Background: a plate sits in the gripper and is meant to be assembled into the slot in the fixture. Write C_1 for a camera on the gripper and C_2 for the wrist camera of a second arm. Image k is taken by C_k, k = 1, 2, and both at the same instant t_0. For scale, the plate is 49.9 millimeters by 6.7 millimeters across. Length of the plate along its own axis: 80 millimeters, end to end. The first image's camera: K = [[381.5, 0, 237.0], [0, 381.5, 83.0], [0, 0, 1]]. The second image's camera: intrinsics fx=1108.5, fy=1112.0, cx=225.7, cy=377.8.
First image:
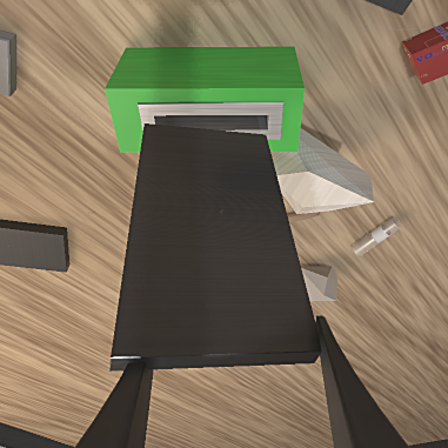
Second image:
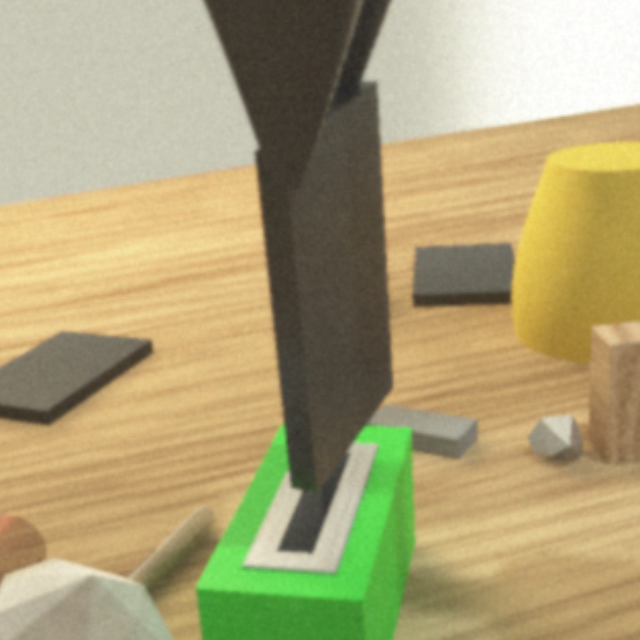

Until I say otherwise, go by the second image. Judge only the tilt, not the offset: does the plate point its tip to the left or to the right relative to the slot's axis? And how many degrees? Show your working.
Tip at (345,435)
50 mm back along its center line: (330,246)
If it were straight, that would be at (333,237)
The difference has a component of 3.7 px to the left
At about 4.44 px/mm, that's 3.7 / 4.44 = 0.8 mm
Its back end leans asin(0.8 / 50) = 1° that way, so its tip points to the right
Answer: right, 1°

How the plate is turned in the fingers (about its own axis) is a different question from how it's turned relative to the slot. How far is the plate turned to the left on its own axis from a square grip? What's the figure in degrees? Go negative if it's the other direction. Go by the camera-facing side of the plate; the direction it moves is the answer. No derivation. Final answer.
13

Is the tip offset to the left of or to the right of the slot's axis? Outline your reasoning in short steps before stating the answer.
Tip at (345,435), slot at (316,498)
Gap along the axis ≈ 17.5 mm
Pushed straight in, it lands at (349,498)
Its miss has a component of 32.8 px to the right
Scale that way ≈ 3.98 px/mm
Offset = 32.8 / 3.98 = 8.2 mm
Answer: right

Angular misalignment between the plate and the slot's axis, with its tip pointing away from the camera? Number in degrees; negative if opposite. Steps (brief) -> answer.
Tip at (345,435)
50 mm back along its center line: (330,246)
If it were straight, that would be at (333,237)
The difference has a component of 7.0 px nearer to the camera
At about 1.2 px/mm, that's 7.0 / 1.2 = 5.8 mm
Its back end leans asin(5.8 / 50) = 7° that way, so its tip points further from the camera
Answer: 7

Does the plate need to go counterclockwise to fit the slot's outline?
Yes

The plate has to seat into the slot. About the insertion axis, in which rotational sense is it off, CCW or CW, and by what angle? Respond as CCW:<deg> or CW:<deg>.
CW:13

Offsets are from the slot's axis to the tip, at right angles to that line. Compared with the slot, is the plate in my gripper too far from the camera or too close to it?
It's too close to the camera.

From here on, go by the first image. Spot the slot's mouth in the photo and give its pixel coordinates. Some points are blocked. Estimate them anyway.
(211,122)

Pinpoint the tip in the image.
(205,135)

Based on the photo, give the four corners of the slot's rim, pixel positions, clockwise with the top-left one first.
(153,115), (268,115), (267,130), (156,130)

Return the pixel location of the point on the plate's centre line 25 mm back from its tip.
(208,181)

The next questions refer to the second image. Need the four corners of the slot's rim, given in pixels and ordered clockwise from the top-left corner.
(319,451), (351,452), (313,553), (275,551)

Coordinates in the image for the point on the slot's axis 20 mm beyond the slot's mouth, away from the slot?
(311,426)

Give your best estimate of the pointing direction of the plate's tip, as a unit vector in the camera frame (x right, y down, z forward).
[0.12, 0.87, 0.48]

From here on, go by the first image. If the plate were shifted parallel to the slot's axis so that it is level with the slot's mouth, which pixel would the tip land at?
(208,108)
